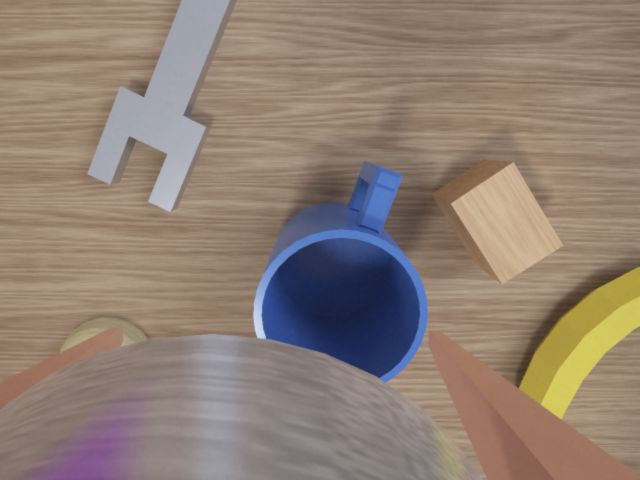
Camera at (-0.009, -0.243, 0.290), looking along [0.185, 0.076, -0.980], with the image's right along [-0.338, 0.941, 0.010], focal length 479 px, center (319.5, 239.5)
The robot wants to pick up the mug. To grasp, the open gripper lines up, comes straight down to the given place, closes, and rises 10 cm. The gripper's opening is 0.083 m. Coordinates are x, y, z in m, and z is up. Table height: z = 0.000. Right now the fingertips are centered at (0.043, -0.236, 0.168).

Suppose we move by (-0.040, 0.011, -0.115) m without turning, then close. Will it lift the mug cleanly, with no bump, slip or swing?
Yes.

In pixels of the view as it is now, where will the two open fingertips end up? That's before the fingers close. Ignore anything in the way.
(257, 176) and (425, 179)

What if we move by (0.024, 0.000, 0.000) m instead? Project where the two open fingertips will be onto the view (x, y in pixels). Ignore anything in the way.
(100, 409) and (396, 411)

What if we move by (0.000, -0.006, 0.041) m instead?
(6, 411) and (451, 414)
